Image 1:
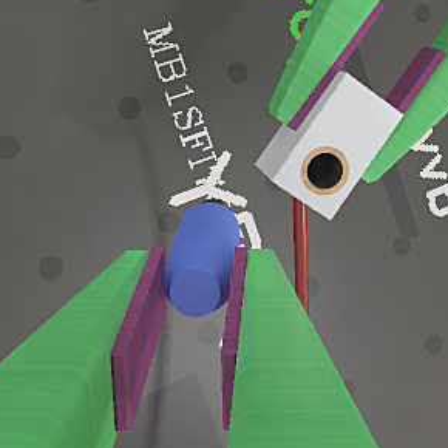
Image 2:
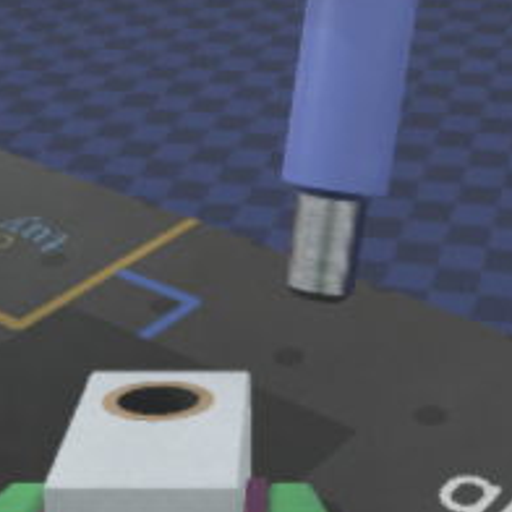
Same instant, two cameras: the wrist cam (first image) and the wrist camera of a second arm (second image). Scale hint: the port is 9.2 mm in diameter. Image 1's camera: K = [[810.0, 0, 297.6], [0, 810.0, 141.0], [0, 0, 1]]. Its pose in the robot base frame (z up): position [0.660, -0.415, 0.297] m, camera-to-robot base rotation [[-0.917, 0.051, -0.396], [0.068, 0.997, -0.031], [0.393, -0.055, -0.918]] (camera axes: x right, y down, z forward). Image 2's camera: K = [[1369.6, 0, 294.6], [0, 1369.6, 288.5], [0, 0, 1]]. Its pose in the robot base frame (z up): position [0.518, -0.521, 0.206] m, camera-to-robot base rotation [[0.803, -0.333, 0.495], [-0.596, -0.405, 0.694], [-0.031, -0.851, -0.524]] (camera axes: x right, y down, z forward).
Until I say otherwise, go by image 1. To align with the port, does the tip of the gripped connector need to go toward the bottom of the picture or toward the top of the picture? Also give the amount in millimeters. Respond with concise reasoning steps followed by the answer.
Tip at (213, 215), port at (325, 171)
Gap along the axis ≈ 4.9 mm
Pushed straight in, it lands at (211, 210)
Its miss has a component of 33.6 px toward the bottom of the picture
Scale that way ≈ 4.05 px/mm
Offset = 33.6 / 4.05 = 8.3 mm
So: Up, 8.3 mm
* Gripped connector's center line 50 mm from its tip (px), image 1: (195, 289)
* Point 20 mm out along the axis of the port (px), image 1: (348, 188)
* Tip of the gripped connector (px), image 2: (317, 297)
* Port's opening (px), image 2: (158, 400)
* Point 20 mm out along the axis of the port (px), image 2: (153, 222)
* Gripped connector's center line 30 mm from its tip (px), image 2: (354, 55)
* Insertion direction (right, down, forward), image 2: [0.00, 0.96, 0.28]
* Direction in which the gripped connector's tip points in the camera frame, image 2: [-0.14, 0.98, 0.16]
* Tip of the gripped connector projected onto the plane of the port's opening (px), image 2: (317, 334)

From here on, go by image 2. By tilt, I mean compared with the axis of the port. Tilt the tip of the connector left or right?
Right
